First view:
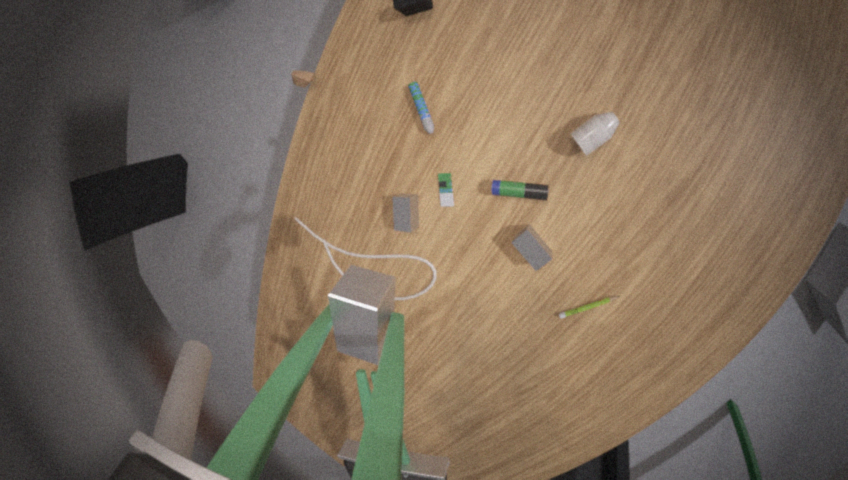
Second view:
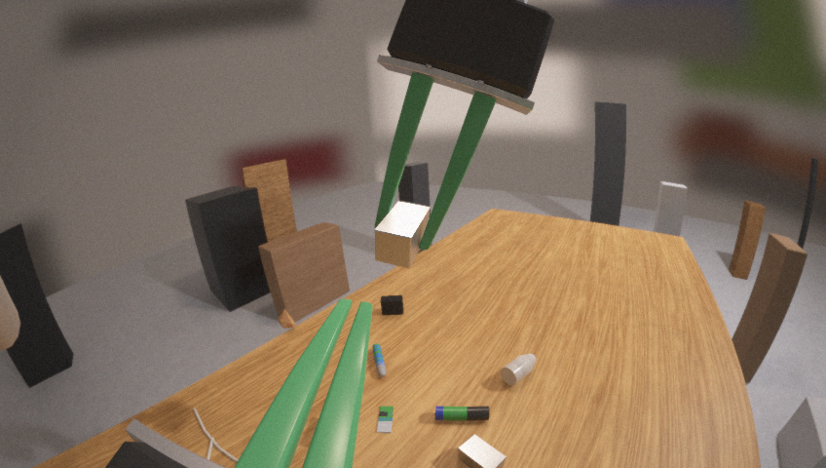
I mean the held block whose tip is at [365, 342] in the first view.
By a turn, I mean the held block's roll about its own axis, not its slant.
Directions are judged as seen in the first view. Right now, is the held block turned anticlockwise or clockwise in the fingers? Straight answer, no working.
clockwise
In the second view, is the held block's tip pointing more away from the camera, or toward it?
toward
